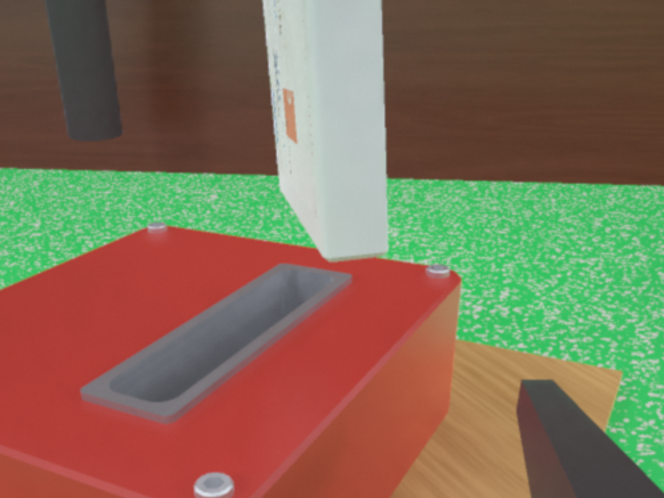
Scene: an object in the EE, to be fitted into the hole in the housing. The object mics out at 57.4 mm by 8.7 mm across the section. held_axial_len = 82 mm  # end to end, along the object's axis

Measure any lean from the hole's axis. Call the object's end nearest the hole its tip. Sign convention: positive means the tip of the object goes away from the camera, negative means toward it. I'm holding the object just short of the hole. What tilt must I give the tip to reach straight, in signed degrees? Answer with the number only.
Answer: 4.6

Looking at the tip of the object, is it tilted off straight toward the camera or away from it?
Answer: Toward

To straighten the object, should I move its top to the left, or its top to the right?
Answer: Top to the right

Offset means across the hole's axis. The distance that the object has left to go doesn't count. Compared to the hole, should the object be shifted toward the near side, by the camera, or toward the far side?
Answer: Toward the far side, 8.6 mm.

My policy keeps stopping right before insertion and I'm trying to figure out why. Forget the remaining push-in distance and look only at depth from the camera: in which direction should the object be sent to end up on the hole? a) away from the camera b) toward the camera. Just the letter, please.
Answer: a

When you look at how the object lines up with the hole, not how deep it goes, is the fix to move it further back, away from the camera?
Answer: Yes

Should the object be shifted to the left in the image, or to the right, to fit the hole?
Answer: It should be shifted to the left.
